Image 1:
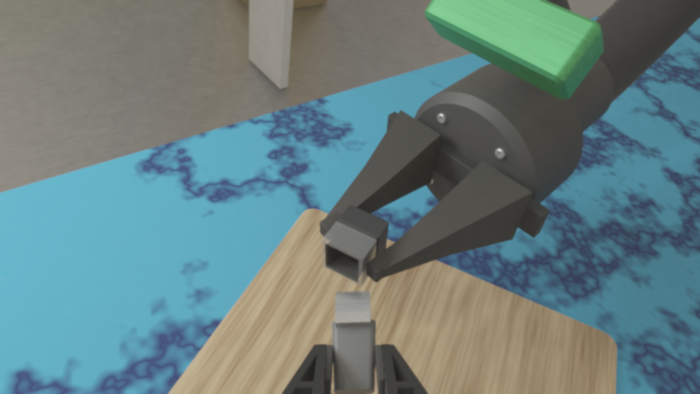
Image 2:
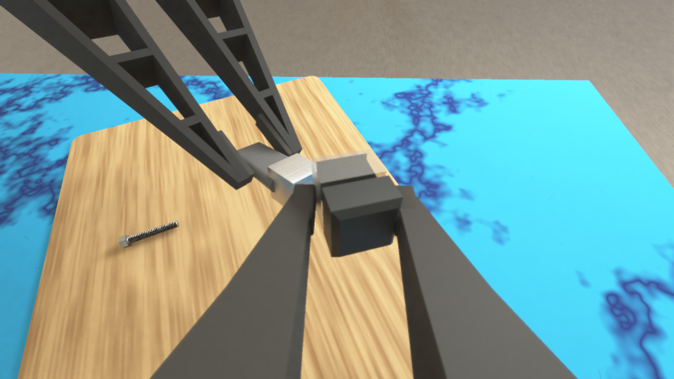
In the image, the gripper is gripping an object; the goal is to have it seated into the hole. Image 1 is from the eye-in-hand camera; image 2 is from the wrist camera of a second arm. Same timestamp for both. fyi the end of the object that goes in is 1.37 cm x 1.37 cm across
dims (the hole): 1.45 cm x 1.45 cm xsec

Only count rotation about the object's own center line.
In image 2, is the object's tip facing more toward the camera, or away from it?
Toward
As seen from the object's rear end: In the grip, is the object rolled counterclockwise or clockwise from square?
Counterclockwise
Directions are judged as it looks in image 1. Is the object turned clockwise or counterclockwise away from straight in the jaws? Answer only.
Counterclockwise
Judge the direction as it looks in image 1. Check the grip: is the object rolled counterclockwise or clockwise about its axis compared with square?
Counterclockwise
